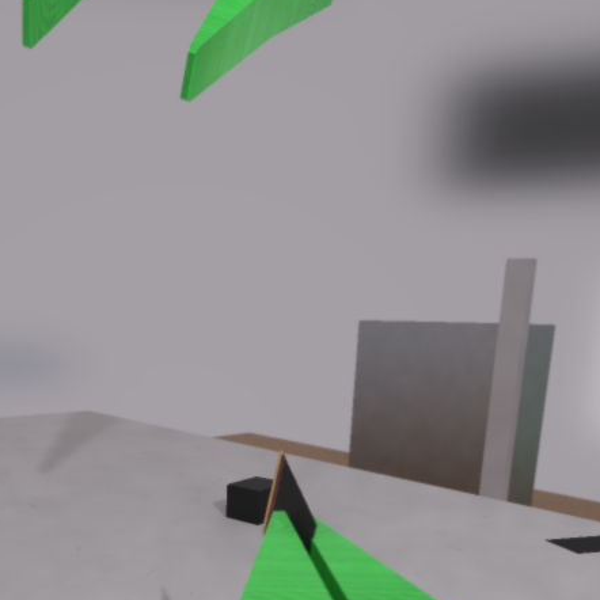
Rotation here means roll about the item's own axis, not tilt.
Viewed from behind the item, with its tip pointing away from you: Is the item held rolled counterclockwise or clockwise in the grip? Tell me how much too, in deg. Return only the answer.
9° clockwise
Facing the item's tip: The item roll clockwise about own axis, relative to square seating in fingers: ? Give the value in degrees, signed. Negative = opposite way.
-9
